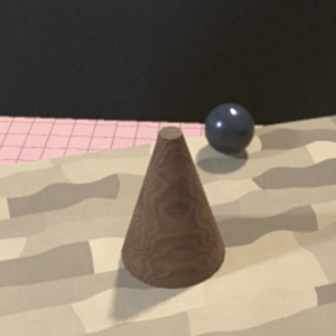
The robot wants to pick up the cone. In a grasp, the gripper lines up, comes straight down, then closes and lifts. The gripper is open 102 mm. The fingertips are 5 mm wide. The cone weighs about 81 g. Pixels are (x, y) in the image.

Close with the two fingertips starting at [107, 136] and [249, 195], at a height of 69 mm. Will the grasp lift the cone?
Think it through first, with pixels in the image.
Way in: clear.
The fingers overlap it by 23 mm from their tips.
Width at the pads: 26 mm
Once gripped, the pads press on it about 15° from head-on.
Weight: about 81 g
Center of mass: [172, 217], 1 mm horizontally from the middle of where it's gripped
The pads can hold that.
Answer: Yes.
